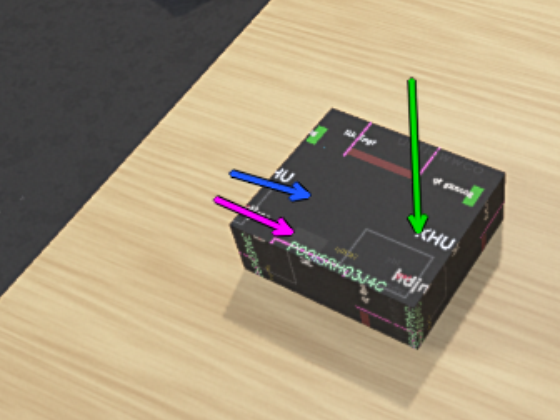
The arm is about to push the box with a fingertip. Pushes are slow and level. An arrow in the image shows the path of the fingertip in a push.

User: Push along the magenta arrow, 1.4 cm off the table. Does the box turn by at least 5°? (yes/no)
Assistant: yes
